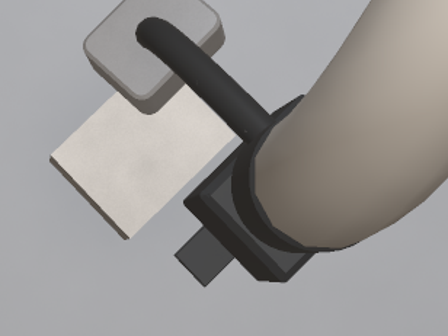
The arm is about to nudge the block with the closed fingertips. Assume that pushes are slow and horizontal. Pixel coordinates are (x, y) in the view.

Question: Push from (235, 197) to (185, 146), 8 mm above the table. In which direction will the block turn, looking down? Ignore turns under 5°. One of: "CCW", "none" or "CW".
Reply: CCW
